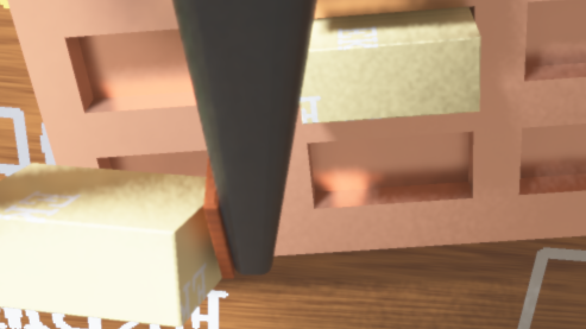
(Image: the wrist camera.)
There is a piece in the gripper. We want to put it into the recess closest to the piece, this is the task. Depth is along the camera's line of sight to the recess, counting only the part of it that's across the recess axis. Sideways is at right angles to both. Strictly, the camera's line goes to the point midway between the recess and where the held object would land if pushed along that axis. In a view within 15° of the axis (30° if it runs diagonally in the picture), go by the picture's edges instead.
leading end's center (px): (134, 212)
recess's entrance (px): (160, 69)
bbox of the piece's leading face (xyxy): [33, 162, 234, 262]
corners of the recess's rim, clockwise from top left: (64, 37), (241, 23), (252, 101), (84, 113)
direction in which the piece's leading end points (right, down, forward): [0.20, -0.42, 0.88]
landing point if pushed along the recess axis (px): (178, 103)
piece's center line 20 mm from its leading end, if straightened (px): (107, 277)

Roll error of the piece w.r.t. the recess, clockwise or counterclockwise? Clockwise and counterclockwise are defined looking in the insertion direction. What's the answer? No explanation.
clockwise

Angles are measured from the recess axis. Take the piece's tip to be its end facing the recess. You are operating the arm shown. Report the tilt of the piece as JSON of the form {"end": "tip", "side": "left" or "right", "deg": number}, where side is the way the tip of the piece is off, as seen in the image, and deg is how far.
{"end": "tip", "side": "right", "deg": 15}

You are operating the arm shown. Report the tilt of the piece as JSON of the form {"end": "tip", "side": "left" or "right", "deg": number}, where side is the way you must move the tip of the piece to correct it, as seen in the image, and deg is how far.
{"end": "tip", "side": "left", "deg": 15}

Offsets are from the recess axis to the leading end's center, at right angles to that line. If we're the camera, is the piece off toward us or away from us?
away from us

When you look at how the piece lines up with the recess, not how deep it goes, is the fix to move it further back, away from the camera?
No

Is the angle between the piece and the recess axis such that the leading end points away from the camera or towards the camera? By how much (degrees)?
away, 3°

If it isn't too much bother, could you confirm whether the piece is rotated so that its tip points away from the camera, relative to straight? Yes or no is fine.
Yes
